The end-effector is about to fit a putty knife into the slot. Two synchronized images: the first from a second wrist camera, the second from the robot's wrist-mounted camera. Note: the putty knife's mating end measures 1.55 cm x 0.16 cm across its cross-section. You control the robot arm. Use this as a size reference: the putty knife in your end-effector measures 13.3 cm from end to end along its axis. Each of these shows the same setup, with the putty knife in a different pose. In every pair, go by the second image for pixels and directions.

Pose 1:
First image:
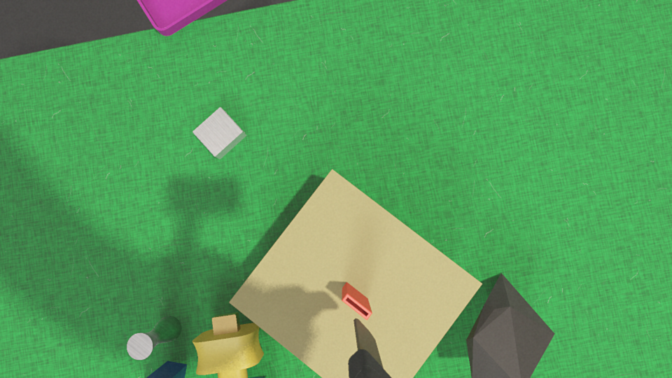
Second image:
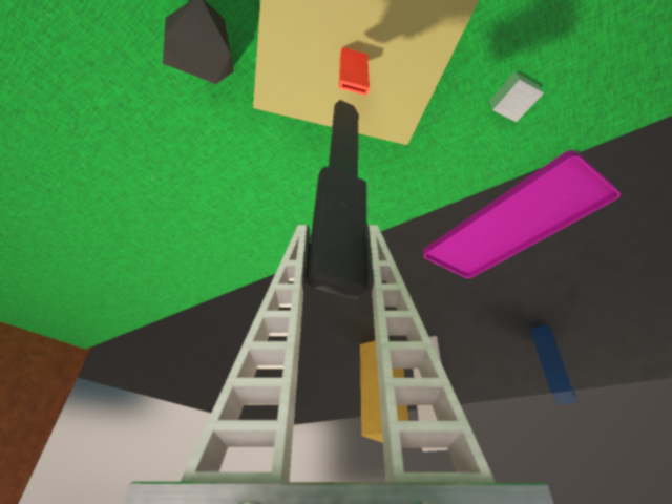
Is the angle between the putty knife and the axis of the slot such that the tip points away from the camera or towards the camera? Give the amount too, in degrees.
away, 1 degree

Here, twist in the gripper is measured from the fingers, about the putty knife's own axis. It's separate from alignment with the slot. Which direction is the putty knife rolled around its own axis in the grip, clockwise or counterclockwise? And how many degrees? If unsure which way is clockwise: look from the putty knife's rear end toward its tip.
clockwise, 24 degrees

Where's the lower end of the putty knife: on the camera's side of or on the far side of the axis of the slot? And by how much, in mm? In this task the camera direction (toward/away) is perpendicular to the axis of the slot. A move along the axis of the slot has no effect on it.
camera's side, 3.8 mm

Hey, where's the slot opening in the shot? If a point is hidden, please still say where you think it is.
[354, 88]

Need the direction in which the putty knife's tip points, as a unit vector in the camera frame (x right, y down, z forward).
[0.05, -0.79, 0.62]

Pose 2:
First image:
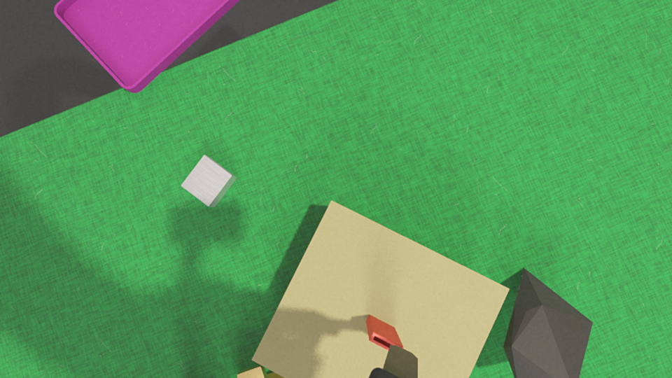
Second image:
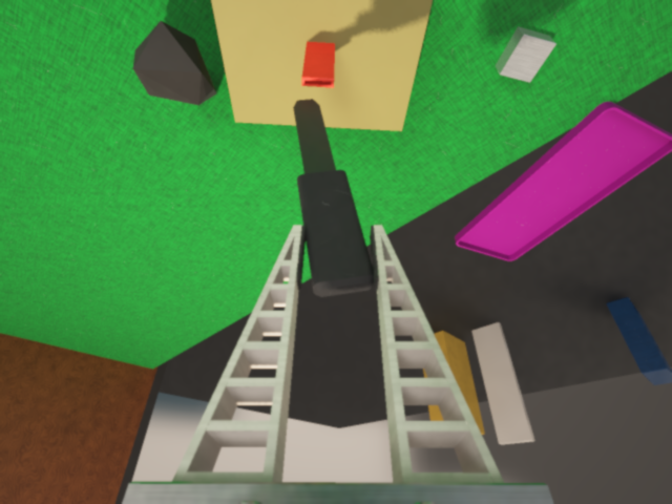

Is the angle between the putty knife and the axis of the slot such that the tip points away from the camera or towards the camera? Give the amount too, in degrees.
away, 2 degrees

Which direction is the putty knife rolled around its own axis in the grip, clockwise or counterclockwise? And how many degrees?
0 degrees

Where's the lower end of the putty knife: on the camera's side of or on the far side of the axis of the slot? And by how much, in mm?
far side, 5.0 mm

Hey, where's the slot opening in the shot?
[318, 82]

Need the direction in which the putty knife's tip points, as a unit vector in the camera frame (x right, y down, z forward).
[-0.17, -0.79, 0.59]

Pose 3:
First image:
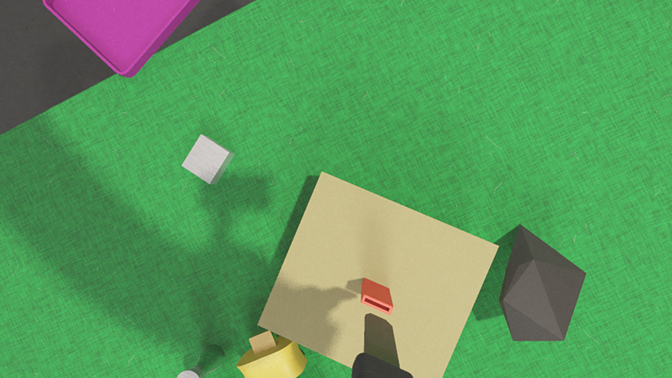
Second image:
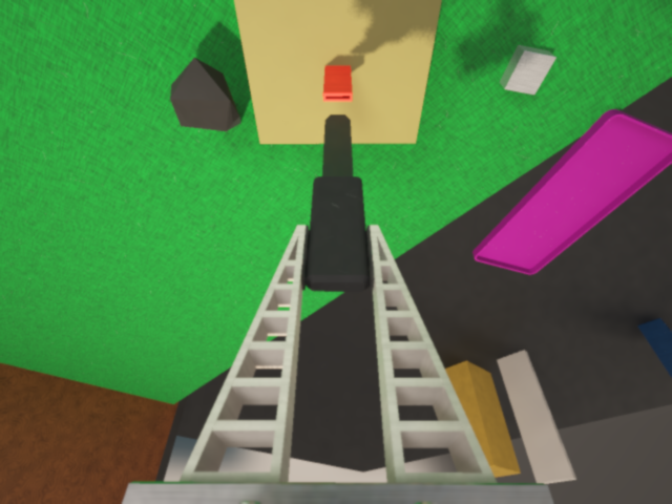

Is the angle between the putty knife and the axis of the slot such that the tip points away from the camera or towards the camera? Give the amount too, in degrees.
0 degrees

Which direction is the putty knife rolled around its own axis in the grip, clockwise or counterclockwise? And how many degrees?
0 degrees

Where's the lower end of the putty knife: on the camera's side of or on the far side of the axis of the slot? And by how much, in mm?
0.0 mm

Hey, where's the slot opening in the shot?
[337, 97]

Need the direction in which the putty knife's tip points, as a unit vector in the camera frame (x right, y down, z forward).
[0.00, -0.74, 0.67]
